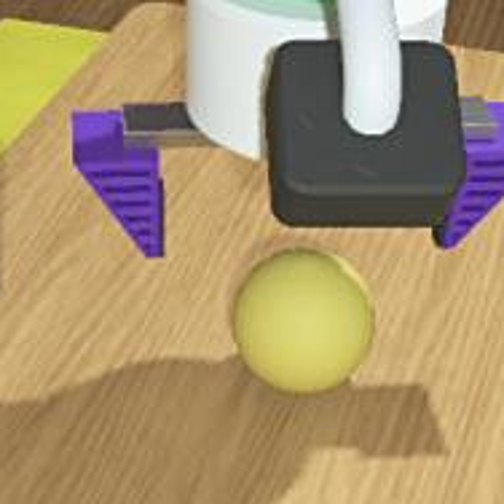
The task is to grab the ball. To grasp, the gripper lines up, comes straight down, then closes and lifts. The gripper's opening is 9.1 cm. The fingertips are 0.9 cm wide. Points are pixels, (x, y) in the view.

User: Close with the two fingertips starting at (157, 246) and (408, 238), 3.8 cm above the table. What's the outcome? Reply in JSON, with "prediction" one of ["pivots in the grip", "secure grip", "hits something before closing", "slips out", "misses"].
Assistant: {"prediction": "misses"}
